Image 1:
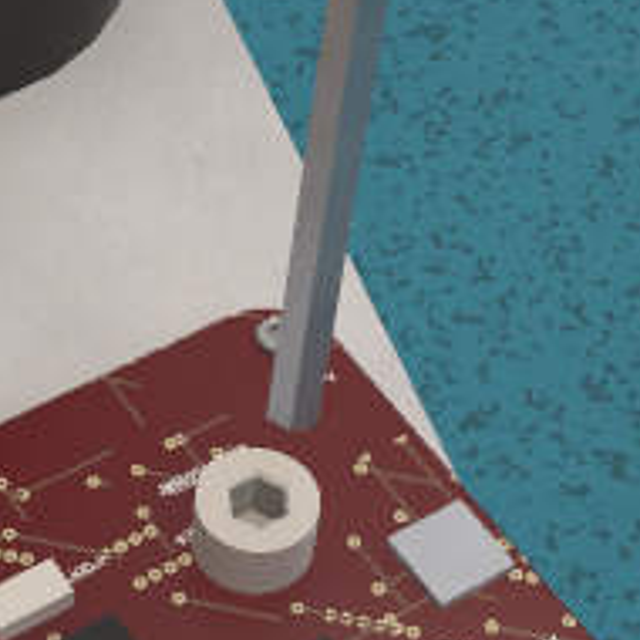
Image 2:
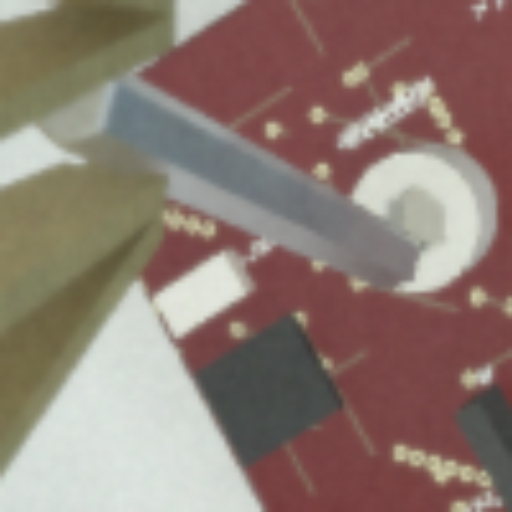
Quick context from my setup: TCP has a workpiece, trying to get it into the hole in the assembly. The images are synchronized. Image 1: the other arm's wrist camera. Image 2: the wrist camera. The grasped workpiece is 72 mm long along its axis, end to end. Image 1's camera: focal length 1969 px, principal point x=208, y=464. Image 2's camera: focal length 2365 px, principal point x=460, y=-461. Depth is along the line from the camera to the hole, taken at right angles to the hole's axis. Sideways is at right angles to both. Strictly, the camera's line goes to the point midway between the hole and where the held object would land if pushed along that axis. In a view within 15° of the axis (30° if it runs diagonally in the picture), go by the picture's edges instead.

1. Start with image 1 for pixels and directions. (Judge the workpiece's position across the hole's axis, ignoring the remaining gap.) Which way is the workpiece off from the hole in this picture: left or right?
right
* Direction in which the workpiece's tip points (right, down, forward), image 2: [0.18, 0.38, 0.91]
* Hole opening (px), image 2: x=413, y=222
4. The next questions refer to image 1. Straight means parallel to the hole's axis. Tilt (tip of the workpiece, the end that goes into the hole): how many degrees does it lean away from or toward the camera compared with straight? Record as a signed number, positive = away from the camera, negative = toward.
-14.9°
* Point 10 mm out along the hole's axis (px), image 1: x=266, y=429
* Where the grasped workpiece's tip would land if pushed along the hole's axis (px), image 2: x=436, y=233
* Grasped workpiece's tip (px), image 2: x=392, y=258
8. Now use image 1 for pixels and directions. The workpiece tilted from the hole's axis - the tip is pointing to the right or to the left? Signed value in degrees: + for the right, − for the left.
-1.1
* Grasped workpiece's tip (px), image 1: x=292, y=415
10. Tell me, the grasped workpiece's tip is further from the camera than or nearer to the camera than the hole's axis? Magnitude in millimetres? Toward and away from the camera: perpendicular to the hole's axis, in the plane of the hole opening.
0.5 mm nearer
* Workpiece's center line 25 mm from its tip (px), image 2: x=311, y=218
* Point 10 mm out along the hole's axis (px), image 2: x=378, y=241
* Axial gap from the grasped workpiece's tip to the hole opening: 12.9 mm
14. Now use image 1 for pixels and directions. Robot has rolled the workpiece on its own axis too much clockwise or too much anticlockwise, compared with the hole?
clockwise
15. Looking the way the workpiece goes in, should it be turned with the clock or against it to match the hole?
Against it
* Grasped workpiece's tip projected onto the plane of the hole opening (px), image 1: x=280, y=507
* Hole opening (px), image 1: x=257, y=499
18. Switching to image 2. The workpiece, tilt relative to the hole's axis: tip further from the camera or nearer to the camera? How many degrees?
10.0° further
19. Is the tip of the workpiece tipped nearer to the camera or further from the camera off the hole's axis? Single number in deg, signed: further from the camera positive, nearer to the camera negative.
10.0
